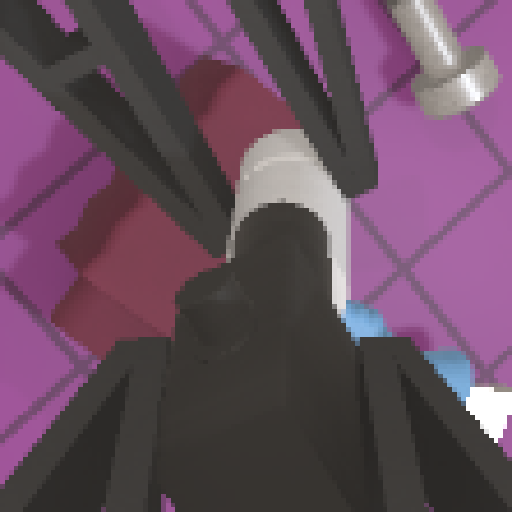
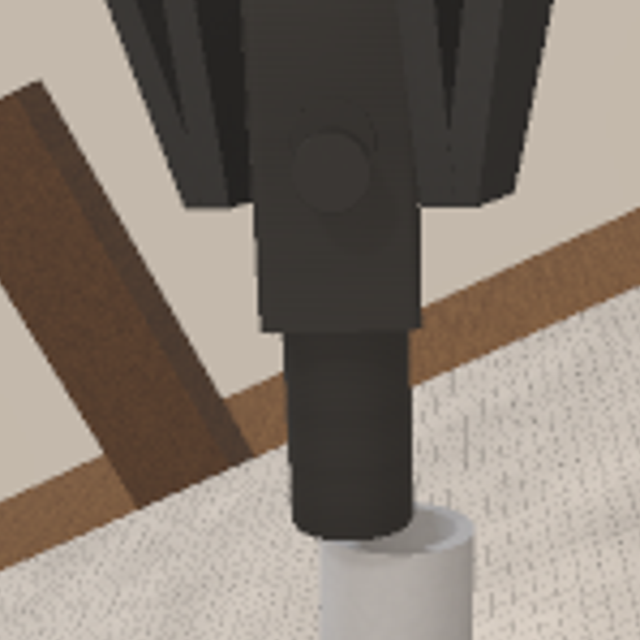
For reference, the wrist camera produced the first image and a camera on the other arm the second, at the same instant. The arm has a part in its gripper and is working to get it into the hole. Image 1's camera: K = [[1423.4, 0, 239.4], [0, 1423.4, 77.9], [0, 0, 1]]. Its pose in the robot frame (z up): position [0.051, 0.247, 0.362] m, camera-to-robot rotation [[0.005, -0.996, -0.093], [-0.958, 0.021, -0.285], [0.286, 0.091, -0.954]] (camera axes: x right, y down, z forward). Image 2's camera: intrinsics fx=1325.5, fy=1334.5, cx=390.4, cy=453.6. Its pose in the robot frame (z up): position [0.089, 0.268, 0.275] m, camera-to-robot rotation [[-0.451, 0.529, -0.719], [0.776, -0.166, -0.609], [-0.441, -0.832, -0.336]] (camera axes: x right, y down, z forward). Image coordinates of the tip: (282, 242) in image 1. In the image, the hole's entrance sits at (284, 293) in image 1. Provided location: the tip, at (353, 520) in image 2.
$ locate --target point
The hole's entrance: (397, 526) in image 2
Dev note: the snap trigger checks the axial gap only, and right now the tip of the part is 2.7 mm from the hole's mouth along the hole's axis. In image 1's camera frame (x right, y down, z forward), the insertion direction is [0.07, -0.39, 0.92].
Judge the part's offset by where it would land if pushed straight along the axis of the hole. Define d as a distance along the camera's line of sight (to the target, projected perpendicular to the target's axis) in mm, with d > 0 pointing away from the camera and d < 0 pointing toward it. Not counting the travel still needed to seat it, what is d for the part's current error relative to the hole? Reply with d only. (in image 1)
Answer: -7
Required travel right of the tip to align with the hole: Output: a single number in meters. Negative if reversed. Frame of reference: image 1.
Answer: 0.001
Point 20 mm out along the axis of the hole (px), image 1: (273, 420)
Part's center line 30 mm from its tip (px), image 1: (273, 438)
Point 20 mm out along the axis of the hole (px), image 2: (399, 267)
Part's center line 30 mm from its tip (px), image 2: (336, 89)
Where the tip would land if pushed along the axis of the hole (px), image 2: (353, 555)
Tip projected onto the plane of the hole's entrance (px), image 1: (283, 228)
